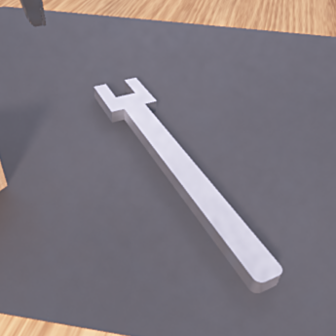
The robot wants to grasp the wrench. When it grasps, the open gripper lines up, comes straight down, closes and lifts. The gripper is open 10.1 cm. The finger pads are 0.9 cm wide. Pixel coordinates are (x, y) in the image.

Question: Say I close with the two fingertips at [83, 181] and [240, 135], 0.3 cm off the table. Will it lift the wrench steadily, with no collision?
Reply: Yes
